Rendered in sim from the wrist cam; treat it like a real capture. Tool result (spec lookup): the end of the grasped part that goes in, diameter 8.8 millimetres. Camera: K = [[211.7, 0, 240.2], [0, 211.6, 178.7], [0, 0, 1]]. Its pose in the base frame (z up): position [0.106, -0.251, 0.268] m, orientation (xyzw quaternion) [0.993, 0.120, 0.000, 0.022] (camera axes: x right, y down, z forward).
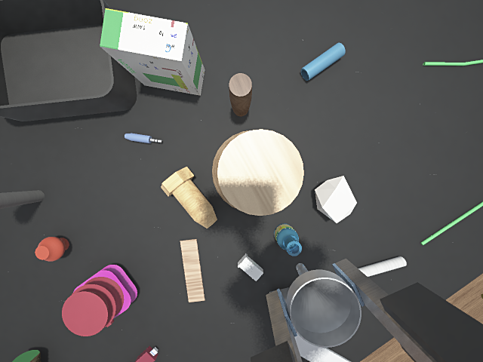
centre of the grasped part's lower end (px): (300, 267)
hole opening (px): (294, 248)
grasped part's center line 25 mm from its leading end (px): (308, 282)
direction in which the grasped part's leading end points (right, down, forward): [0.05, -0.01, 1.00]
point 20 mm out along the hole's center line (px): (299, 256)
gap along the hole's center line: 3.54 cm
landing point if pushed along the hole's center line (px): (290, 251)
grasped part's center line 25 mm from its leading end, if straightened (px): (310, 283)
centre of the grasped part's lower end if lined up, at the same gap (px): (304, 264)
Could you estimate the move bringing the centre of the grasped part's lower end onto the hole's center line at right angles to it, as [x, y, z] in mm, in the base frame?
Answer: [2.9, 3.1, 0.0]
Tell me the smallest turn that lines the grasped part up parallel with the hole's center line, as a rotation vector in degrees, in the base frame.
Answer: [1, 3, 0]
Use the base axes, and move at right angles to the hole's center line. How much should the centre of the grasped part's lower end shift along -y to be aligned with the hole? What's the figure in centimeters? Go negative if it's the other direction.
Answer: -0.31
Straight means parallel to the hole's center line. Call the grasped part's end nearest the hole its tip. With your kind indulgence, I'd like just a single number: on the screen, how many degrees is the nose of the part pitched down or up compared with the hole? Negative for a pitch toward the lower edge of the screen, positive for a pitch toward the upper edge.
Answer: -2°
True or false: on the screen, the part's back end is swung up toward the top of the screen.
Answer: True
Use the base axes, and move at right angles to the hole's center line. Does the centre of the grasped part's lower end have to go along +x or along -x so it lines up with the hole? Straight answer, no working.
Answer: +x
